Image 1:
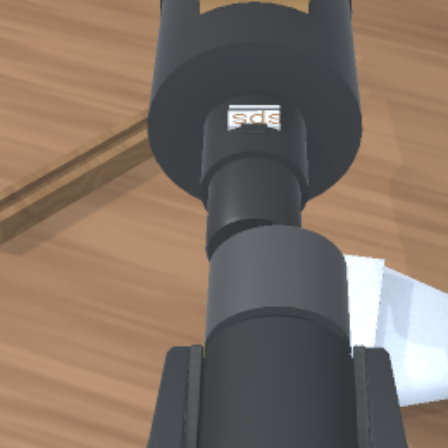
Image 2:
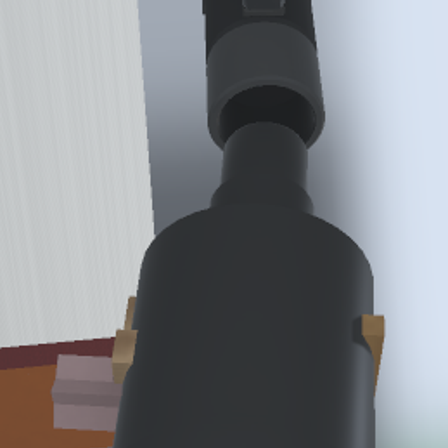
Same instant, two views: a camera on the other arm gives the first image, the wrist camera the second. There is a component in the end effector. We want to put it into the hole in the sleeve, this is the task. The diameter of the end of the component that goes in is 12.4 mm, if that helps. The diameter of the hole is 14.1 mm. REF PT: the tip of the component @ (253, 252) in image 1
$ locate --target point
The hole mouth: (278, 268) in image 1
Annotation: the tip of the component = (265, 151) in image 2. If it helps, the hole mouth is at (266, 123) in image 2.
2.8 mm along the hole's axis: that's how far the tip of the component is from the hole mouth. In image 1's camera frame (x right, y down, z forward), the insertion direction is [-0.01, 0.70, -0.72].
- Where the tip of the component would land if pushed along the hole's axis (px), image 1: (253, 269)
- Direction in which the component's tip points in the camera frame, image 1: [0.01, 0.62, -0.78]
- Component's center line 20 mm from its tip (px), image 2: (258, 255)

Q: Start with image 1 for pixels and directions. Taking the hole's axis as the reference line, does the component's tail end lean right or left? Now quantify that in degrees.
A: Left, 1 deg

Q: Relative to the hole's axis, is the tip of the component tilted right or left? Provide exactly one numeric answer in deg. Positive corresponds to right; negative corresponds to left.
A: +1
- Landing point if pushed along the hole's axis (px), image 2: (264, 138)
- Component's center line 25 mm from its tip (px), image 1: (254, 131)

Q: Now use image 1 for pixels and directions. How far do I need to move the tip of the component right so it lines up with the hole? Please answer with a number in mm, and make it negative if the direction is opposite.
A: +3.1

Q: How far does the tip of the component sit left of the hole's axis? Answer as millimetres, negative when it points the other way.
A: +3.1

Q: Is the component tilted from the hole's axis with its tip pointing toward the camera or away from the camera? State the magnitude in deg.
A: Toward, 6 deg

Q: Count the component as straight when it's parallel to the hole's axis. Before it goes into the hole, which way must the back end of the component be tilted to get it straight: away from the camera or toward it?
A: The back end must be tilted 6° toward the camera.
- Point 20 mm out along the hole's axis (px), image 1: (278, 156)
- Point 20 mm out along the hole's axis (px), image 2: (273, 223)

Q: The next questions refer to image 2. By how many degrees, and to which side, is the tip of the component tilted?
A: 6° to the right
